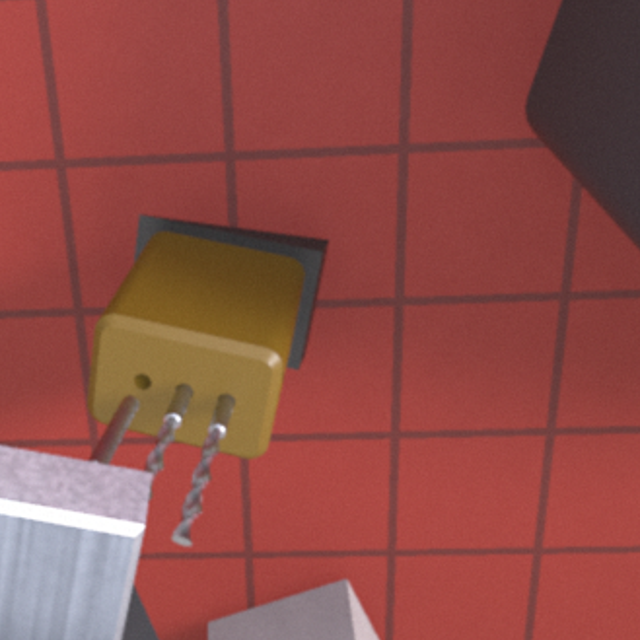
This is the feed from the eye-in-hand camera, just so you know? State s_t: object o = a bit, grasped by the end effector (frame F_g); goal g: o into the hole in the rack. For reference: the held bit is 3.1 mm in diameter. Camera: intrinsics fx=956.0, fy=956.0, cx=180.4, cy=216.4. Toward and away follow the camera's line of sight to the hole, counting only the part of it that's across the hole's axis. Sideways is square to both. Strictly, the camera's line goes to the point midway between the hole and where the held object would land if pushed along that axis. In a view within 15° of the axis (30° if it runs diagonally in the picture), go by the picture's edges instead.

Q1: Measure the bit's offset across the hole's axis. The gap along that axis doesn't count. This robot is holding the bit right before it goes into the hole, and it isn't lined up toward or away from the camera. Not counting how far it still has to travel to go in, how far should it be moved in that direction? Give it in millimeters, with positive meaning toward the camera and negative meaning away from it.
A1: -3.7 mm
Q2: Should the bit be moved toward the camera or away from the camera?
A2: away from the camera
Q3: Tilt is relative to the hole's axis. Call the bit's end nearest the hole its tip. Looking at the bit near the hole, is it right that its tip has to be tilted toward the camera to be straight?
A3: Yes
